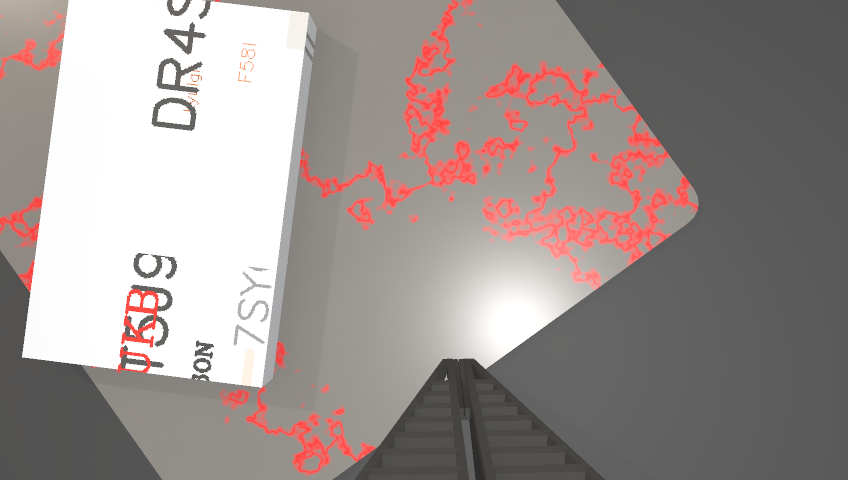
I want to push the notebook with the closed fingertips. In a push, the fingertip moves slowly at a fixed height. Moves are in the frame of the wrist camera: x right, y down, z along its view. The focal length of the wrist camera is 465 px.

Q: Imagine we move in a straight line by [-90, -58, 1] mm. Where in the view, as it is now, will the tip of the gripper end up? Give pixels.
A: [211, 203]

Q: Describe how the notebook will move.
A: It slides along with almost no turn.

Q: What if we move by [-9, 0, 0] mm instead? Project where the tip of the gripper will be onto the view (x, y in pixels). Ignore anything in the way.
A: [433, 363]

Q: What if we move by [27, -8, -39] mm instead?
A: [564, 373]
